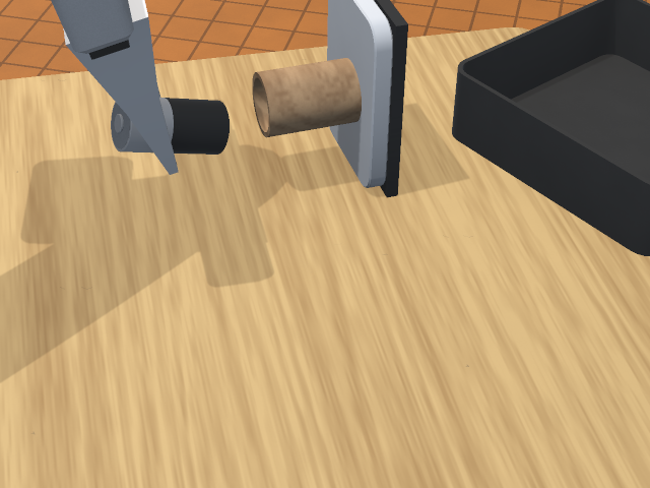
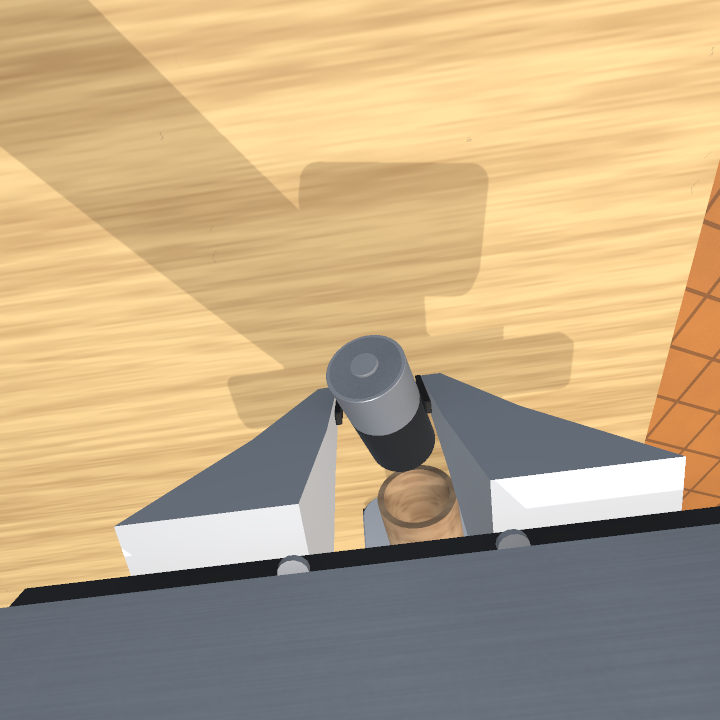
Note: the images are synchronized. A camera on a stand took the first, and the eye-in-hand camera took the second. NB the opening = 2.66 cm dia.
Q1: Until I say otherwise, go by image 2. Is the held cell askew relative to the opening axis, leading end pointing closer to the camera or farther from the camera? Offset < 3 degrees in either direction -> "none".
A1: Farther
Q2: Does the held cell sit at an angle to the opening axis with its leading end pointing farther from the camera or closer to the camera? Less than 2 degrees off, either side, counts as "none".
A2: Farther
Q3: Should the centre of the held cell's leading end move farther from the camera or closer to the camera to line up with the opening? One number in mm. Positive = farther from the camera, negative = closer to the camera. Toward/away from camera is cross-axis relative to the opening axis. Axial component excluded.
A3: -8
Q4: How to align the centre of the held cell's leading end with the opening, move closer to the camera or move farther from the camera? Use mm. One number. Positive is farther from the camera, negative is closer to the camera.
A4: -8
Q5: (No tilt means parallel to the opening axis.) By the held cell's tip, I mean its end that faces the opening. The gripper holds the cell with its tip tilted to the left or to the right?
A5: The tip is tilted to the right.
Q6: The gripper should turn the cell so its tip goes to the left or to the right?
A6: So the tip goes to the left.
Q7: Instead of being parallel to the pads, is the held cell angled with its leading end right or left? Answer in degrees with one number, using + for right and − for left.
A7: 11
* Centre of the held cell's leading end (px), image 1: (218, 127)
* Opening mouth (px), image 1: (261, 105)
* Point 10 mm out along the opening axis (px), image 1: (241, 108)
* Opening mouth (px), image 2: (416, 494)
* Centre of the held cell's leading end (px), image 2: (402, 441)
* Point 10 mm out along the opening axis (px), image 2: (412, 477)
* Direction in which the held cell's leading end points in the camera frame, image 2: [0.30, 0.60, 0.74]
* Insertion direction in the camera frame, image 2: [0.22, 0.82, 0.52]
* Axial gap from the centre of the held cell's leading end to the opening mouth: 22 mm
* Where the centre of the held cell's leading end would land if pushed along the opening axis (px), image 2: (411, 479)
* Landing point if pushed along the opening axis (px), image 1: (261, 120)
